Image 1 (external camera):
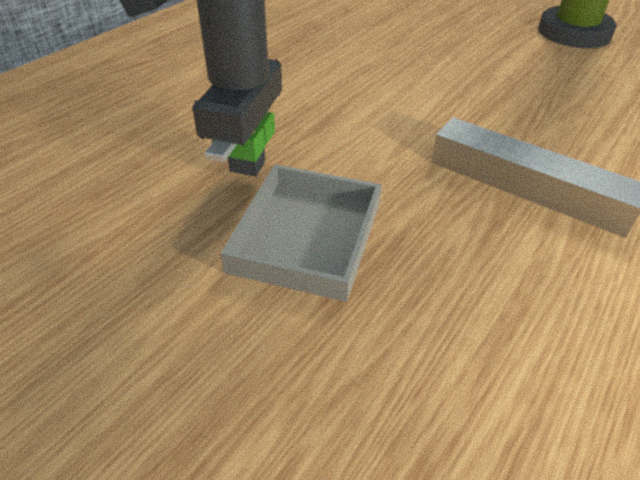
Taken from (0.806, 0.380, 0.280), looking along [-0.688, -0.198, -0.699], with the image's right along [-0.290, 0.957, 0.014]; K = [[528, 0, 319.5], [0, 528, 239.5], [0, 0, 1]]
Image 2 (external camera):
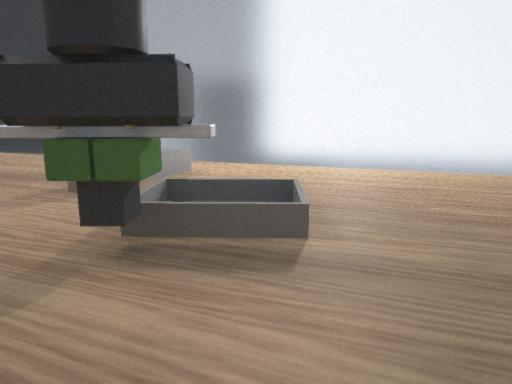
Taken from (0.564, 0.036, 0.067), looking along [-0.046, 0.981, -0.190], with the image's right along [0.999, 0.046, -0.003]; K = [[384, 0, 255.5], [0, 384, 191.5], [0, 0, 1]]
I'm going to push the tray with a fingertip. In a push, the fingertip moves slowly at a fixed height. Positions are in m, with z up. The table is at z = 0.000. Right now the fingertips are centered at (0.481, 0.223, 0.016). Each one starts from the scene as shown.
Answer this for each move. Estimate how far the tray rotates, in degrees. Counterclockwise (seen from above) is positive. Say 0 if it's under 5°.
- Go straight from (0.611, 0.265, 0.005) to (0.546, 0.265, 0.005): -13
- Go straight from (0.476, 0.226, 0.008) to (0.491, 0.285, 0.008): -27
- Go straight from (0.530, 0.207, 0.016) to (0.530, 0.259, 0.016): 0
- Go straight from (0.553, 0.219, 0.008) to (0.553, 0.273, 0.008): 12
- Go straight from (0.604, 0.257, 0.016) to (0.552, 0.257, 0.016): -16
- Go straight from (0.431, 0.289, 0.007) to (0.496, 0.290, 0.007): 0
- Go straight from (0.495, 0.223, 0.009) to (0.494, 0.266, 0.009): -16
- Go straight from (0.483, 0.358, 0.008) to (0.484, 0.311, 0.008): 20
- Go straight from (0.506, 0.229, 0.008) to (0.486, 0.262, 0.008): -22
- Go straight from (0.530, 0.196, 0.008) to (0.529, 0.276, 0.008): 0
